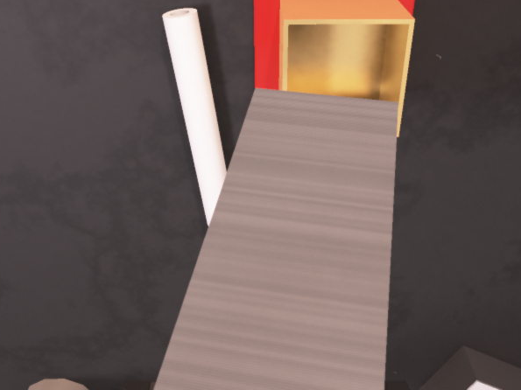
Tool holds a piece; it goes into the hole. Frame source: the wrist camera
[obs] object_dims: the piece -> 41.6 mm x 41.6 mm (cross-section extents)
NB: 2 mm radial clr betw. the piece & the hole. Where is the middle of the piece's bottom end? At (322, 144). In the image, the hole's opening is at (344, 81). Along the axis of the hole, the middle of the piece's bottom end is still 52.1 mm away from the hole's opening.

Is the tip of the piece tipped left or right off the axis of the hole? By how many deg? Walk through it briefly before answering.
Tip at (322, 144)
50 mm back along its center line: (298, 275)
If it were straight, that would be at (342, 240)
The difference has a component of 54.8 px left
At about 3.99 px/mm, that's 54.8 / 3.99 = 13.7 mm
Its rear end leans asin(13.7 / 50) = 16° that way, so its tip points right
Answer: right, 16°
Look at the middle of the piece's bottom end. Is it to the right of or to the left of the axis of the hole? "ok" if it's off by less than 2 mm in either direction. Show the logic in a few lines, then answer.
Tip at (322, 144), hole at (344, 81)
Gap along the axis ≈ 52.1 mm
Pushed straight in, it lands at (309, 84)
Its miss has a component of 34.3 px left
Scale that way ≈ 2.54 px/mm
Offset = 34.3 / 2.54 = 13.5 mm
Answer: left
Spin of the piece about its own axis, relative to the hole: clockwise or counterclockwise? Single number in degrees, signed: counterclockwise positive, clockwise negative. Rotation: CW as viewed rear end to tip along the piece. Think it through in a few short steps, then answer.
Across its tip, its midline runs from (262, 137) to (384, 151)
Matched to the hole, that would run from (262, 137) to (384, 151)
So it's rolled about 0°
Answer: 0
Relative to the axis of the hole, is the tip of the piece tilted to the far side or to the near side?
near side
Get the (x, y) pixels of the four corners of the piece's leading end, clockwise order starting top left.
(260, 89), (393, 102), (377, 193), (263, 179)
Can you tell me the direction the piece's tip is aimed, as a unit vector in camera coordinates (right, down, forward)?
[0.19, -0.72, 0.67]
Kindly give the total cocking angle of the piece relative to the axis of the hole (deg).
19°
